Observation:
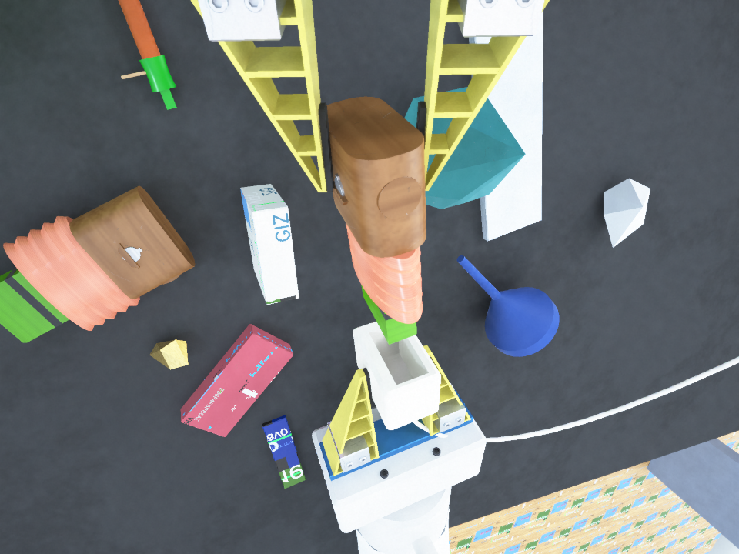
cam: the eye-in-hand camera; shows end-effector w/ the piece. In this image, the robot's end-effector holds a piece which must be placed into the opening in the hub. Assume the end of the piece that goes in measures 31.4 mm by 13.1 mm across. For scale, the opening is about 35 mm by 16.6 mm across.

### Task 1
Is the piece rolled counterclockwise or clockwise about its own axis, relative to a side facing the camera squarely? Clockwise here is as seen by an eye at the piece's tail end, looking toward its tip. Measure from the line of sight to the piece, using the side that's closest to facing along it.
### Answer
Counterclockwise

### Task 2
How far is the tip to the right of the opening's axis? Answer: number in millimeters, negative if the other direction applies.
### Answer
-3

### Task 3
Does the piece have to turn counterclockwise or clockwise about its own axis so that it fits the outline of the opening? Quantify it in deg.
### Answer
1° counterclockwise

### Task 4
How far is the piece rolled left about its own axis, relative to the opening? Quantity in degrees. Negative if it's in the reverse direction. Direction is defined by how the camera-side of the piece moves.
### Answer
1

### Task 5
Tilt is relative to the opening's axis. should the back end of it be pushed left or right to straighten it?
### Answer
right

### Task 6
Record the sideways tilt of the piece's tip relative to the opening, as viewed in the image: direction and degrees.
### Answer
Right, 3°

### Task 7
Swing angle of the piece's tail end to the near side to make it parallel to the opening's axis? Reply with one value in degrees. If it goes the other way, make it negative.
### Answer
-1

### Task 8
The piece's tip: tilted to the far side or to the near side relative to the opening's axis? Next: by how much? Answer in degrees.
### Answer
1° to the far side

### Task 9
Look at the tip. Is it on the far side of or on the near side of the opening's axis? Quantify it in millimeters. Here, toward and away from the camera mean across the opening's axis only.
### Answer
1 mm to the near side

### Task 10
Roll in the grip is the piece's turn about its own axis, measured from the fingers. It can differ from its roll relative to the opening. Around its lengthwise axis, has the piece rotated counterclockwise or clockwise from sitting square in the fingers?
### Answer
Counterclockwise

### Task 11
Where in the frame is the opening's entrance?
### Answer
(397, 351)

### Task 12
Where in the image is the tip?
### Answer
(389, 316)

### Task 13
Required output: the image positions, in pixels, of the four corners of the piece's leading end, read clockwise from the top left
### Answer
(364, 299), (389, 291), (415, 334), (388, 344)

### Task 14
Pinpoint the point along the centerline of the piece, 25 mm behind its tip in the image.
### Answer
(384, 275)

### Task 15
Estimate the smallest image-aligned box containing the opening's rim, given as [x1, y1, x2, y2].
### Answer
[368, 322, 428, 385]

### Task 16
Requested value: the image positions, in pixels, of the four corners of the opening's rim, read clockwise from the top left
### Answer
(368, 332), (398, 322), (428, 373), (396, 385)

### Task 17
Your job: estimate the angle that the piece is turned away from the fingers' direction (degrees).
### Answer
8

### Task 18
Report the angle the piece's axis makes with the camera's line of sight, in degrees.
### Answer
42

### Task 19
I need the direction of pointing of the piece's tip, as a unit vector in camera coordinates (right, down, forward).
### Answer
[0.11, 0.73, 0.67]

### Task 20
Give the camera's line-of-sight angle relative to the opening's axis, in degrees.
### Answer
39

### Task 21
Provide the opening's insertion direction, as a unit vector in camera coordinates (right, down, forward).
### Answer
[0.06, 0.75, 0.66]

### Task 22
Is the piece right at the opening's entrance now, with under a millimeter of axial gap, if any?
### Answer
No

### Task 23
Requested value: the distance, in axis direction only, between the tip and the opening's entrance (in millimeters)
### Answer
26

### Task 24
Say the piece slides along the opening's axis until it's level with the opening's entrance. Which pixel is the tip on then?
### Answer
(390, 353)

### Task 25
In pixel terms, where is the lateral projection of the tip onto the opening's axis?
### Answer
(396, 314)

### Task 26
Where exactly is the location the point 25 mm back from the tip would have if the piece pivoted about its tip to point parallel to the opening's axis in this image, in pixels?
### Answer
(387, 274)
